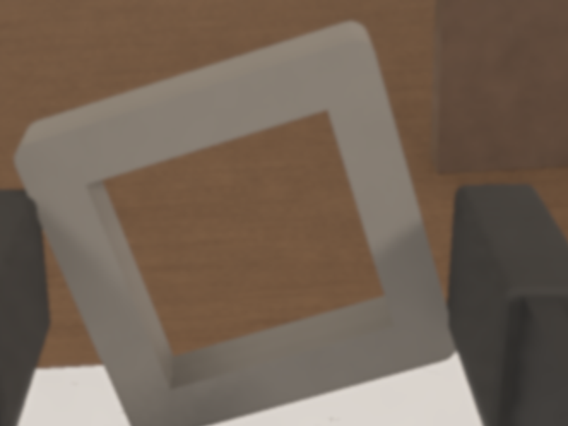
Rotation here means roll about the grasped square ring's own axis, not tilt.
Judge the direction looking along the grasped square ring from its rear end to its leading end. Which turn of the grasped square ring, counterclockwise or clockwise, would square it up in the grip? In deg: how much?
clockwise, 17 degrees
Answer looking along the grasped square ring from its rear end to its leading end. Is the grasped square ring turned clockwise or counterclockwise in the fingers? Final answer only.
counterclockwise
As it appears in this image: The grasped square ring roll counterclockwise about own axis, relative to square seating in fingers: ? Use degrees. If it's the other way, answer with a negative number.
17
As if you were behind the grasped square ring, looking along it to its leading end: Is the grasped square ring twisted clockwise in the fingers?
no
